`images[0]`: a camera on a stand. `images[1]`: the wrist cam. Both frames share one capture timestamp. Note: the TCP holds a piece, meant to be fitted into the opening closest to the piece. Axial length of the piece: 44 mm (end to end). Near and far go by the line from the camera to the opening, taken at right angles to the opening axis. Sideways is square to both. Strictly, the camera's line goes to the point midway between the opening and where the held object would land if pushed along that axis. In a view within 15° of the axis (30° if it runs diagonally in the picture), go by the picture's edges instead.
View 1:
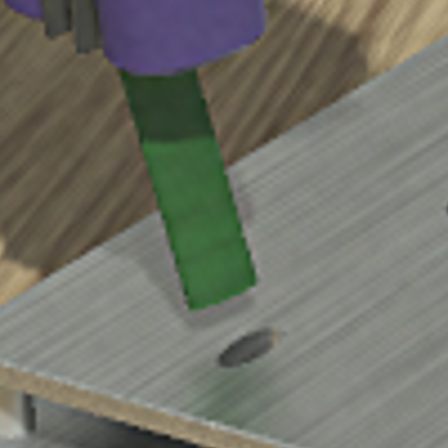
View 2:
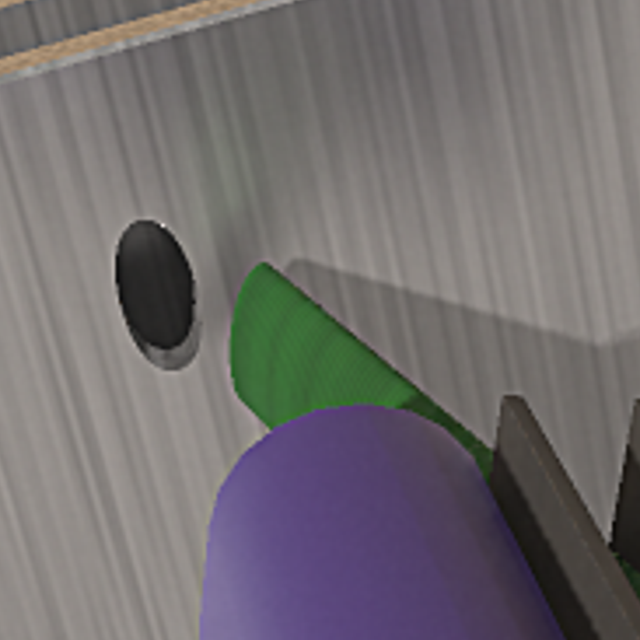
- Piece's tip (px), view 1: [223, 296]
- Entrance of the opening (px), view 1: [250, 347]
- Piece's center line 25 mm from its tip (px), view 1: [163, 88]
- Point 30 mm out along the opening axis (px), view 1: [228, 102]
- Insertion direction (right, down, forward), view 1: [0.07, 0.91, 0.41]
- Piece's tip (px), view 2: [257, 335]
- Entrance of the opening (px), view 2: [158, 296]
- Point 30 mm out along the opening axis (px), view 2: [232, 545]
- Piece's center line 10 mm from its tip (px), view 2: [327, 399]
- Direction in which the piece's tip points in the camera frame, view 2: [-0.25, -0.40, 0.88]
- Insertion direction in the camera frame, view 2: [-0.02, -0.47, 0.88]
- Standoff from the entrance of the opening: 4.2 mm
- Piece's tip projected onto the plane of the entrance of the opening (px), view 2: [246, 305]
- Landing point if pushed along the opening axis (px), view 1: [226, 329]
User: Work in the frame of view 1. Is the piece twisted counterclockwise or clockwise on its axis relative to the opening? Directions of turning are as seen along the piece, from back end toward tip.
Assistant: Clockwise
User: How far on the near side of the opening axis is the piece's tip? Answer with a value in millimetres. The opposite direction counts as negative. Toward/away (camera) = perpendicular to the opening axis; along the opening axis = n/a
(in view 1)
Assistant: -4.9
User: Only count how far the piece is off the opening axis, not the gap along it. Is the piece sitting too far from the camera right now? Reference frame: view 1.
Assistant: Yes
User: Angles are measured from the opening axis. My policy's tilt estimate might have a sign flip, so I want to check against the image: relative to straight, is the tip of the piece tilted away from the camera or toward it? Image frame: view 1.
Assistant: The tip is tilted toward the camera.
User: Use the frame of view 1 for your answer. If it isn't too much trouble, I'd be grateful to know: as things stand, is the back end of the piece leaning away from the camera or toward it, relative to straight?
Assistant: Away
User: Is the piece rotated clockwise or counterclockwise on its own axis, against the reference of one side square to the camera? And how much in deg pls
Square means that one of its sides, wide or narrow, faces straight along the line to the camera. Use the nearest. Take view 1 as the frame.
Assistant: Counterclockwise, 28°
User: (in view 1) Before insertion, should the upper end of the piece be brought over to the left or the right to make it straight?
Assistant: right
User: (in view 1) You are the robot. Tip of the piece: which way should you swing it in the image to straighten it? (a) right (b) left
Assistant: b
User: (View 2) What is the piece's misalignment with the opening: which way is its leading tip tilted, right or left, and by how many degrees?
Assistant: Left, 14 degrees
